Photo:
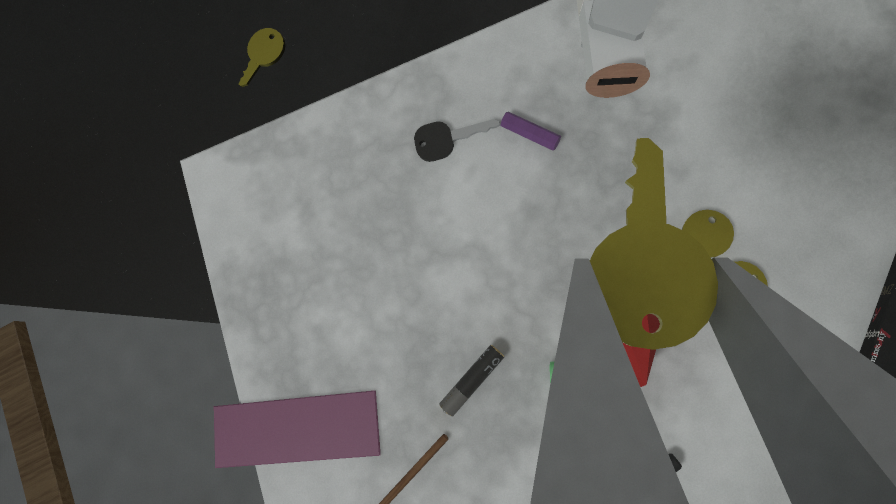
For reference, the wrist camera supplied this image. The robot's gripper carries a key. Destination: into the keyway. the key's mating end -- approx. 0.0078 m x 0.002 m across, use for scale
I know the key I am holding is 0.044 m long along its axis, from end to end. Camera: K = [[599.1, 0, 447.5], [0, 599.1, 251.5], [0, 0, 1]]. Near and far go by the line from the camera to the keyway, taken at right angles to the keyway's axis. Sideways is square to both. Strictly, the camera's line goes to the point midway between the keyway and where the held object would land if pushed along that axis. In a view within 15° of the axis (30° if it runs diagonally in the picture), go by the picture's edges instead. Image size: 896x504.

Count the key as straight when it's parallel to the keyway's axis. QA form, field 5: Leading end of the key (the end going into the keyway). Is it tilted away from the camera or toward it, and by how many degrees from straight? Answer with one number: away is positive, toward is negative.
-7.4°
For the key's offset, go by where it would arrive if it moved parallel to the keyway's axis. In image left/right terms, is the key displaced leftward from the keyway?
No
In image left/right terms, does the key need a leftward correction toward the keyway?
Yes
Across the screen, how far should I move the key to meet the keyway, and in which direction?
3.2 mm to the left
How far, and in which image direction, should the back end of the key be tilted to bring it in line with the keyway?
5.6° to the right
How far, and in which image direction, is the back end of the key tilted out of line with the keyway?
5.6° to the left
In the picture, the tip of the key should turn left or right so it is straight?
left
